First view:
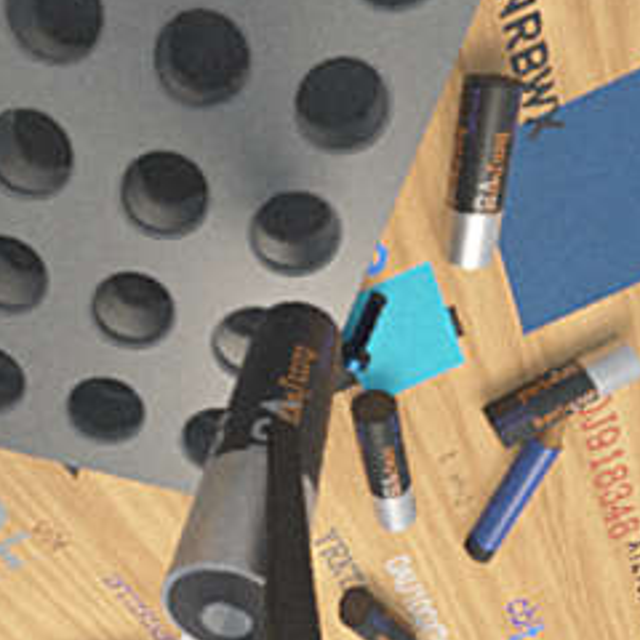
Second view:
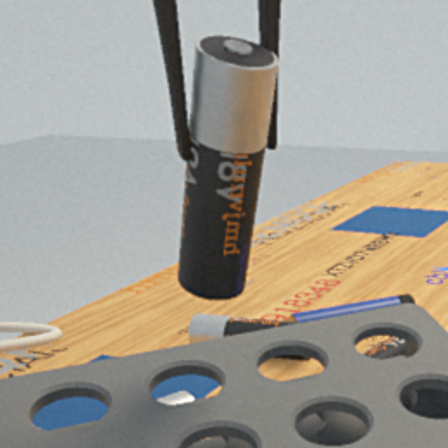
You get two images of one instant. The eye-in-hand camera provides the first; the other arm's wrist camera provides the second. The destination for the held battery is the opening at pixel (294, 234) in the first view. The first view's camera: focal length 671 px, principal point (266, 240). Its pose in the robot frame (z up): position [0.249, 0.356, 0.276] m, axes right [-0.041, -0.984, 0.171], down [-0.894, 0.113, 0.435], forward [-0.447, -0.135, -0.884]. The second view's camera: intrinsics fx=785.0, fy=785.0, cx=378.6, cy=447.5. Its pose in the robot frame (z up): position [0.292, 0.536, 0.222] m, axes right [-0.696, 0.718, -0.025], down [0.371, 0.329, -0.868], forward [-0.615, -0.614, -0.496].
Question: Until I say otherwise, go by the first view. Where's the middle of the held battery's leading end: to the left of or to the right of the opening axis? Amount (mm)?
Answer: 1.6 mm left
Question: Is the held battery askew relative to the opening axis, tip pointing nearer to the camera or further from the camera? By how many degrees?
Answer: 4° nearer
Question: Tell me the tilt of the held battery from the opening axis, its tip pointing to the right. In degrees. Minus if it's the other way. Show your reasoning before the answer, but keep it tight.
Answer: Tip at (298, 337)
50 mm back along its center line: (255, 505)
If it were straight, that would be at (310, 492)
The difference has a component of 57.2 px to the left
At about 5.84 px/mm, that's 57.2 / 5.84 = 9.8 mm
Its tail end leans asin(9.8 / 50) = 11° that way, so its tip points to the right
=> 11
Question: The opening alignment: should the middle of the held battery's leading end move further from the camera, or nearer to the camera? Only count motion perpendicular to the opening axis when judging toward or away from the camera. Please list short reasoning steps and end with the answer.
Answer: The first view: tip at (298, 337), opening at (294, 234)
The second view: tip at (211, 282), opening at (185, 381)
Let g be the gap along the axis, d the offset away from the first view's camera, and s the offset to the right in the first view
s ≈ -1.6 mm
In the first view it looks 24.5 mm out along the axis: 0.38 g + 0.92 d + 0.01 s = 24.5
In the second view it looks 30.2 mm out along the axis: 0.83 g + 0.31 d + 0.46 s = 30.2
Solving: g = 32.3 mm, d = 13.3 mm
=> nearer
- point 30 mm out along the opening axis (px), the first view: (299, 283)
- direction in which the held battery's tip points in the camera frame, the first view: [0.19, -0.46, 0.87]
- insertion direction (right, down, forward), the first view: [0.00, -0.39, 0.92]
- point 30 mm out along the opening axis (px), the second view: (175, 300)
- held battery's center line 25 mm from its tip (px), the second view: (219, 210)
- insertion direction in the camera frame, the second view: [-0.05, 0.78, 0.63]
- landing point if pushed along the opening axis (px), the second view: (219, 368)
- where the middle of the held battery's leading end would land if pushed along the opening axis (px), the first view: (293, 277)
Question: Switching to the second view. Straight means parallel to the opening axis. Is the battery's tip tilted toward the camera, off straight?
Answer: No.
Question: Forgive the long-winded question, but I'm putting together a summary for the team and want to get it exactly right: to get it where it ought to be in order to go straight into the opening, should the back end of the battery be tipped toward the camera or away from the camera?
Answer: Away
